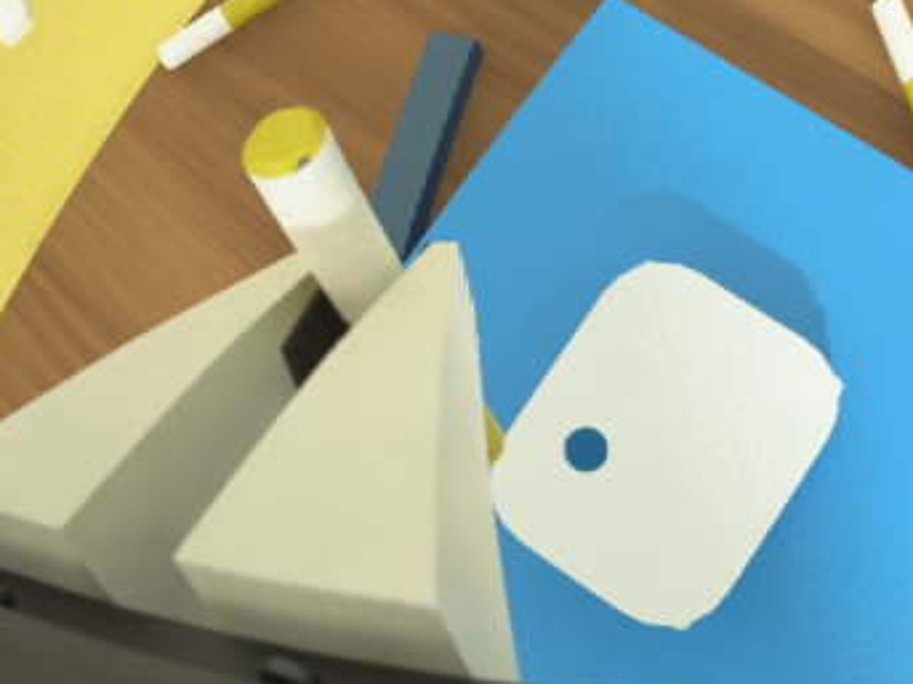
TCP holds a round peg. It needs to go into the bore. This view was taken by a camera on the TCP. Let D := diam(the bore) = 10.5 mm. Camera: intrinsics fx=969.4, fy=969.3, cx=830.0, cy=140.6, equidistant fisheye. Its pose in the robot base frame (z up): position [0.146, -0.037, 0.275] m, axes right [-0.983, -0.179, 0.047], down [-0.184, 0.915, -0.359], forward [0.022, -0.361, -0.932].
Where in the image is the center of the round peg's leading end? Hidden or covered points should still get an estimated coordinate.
[477, 447]
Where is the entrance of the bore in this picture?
[585, 449]
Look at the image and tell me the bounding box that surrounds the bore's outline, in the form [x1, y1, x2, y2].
[562, 426, 608, 472]
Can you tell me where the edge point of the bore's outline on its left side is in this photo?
[562, 448]
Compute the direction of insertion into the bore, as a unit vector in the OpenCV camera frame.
[-0.05, 0.36, 0.93]
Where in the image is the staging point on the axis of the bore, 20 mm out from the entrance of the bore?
[566, 444]
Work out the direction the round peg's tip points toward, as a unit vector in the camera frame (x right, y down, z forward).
[-0.01, 0.66, 0.75]
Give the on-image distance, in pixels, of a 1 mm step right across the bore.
4.4
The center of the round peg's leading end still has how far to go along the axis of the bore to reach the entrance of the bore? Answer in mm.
Can't tell exactly from nearly end-on: roughly 48 to 71 mm. A side view would help.
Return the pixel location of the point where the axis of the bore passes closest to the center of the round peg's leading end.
[517, 430]
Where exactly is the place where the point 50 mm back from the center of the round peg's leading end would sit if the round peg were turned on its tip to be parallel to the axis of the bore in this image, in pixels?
[352, 419]
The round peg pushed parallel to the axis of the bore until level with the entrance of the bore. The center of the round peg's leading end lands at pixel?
[555, 462]
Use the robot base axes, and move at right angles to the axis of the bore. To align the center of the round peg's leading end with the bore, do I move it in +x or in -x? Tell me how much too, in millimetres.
-x, 6.1 mm
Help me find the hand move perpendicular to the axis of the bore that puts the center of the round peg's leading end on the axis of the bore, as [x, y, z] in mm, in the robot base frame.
[-6.1, -4.4, 0.0]
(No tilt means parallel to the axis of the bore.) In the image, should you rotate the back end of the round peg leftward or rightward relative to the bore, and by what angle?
Rightward, 2°
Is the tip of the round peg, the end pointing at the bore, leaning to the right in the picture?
Yes
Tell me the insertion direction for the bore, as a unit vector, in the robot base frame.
[0.00, 0.00, -1.00]
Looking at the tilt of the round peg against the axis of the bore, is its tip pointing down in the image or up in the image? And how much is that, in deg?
Down, 21°
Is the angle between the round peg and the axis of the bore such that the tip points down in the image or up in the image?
Down
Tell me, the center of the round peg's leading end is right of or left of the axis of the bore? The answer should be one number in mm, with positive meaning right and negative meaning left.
-6.8
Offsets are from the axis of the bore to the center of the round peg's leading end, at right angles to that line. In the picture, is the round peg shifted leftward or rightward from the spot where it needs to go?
It's shifted leftward.
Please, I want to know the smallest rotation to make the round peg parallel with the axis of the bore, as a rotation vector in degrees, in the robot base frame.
[-20, -6, 0]
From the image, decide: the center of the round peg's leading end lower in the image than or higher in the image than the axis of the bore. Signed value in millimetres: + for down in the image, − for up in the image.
+3.3
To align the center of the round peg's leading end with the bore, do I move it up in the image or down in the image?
Up
